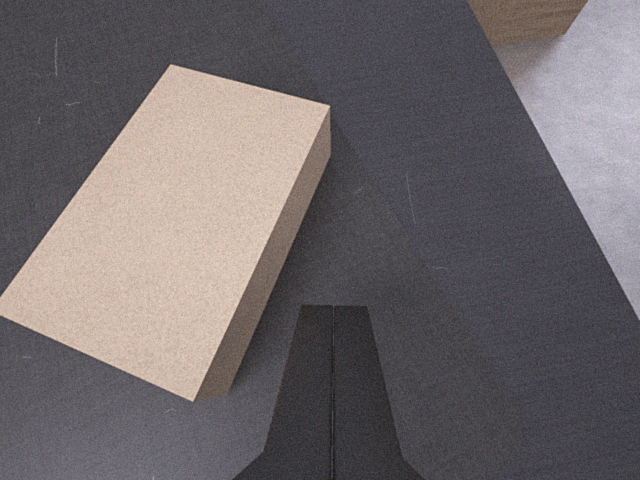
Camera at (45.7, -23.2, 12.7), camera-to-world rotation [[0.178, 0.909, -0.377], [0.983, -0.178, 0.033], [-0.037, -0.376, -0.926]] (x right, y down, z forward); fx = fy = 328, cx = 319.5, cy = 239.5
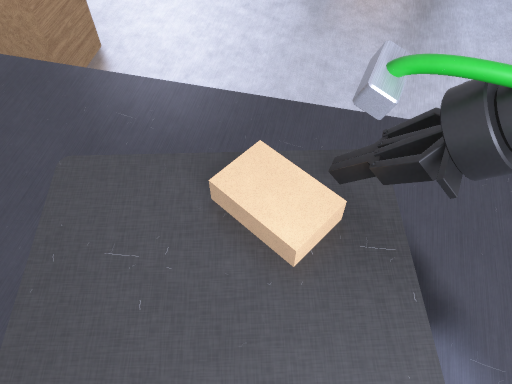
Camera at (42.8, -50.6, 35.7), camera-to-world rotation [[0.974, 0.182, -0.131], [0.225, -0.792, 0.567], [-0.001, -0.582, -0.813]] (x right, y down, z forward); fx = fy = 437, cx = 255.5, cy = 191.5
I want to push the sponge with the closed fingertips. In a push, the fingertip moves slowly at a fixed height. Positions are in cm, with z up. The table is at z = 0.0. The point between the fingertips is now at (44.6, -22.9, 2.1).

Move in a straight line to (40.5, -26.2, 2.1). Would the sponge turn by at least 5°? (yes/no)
no
